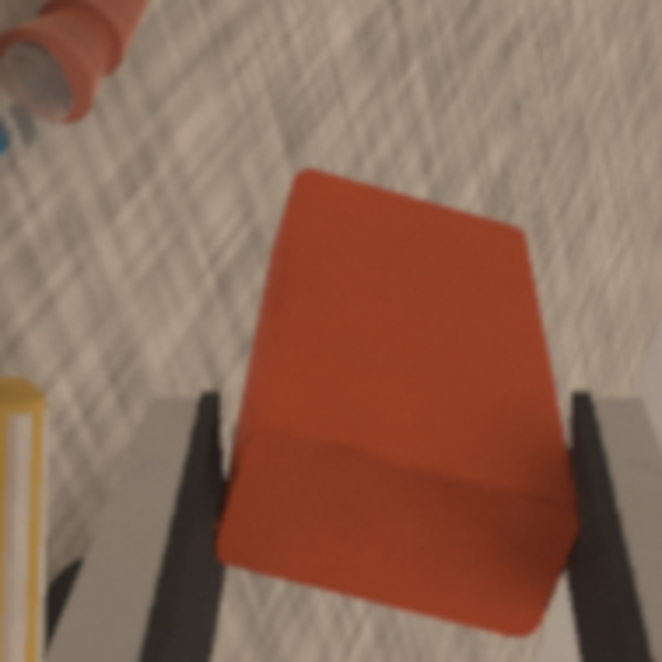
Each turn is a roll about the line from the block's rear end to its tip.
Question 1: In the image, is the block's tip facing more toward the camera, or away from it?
away
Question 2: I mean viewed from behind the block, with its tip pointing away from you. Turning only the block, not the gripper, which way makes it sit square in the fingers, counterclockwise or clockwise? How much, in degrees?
counterclockwise, 17 degrees
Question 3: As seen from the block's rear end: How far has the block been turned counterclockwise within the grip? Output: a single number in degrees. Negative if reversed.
-17
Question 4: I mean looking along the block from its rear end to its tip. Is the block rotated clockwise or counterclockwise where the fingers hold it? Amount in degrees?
clockwise, 17 degrees
